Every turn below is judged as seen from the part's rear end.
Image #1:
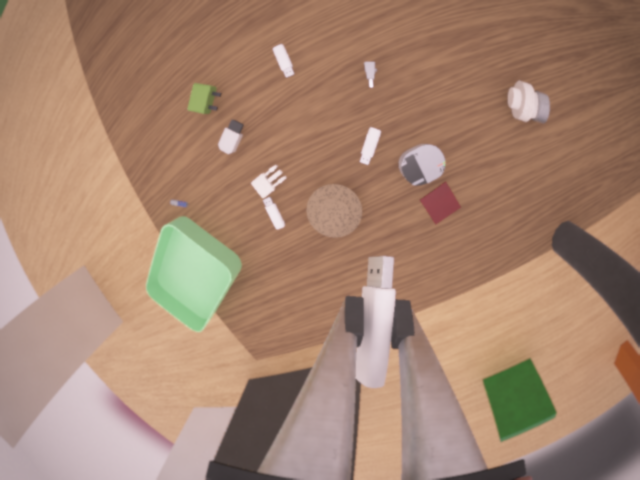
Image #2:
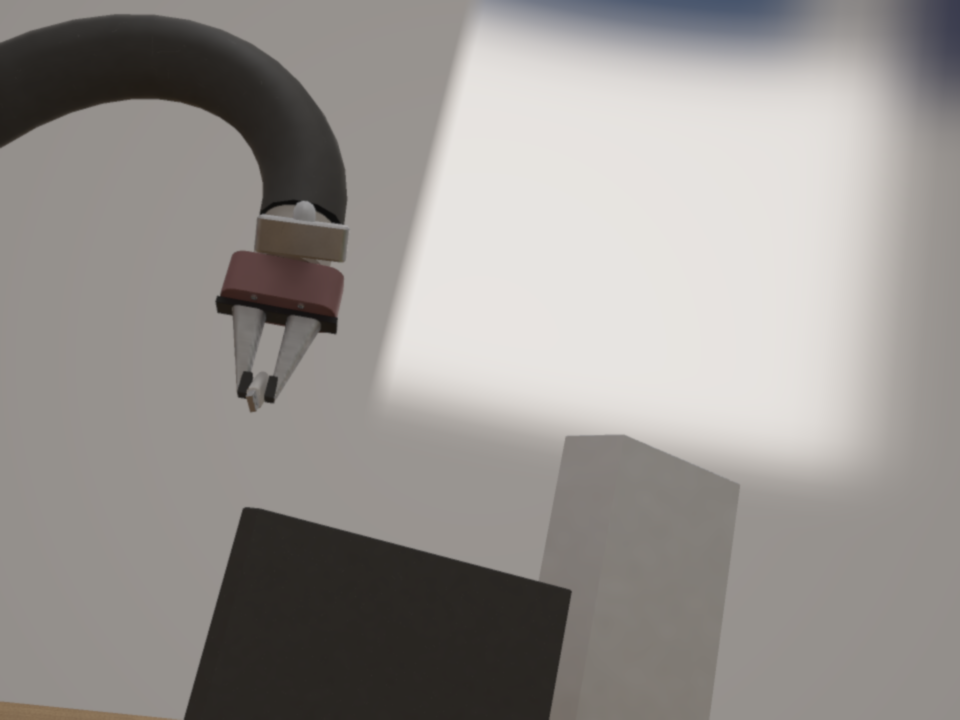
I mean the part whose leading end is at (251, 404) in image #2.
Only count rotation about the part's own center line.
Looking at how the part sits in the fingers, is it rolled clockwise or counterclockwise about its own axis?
clockwise
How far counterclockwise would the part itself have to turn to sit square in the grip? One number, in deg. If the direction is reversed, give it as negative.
+21
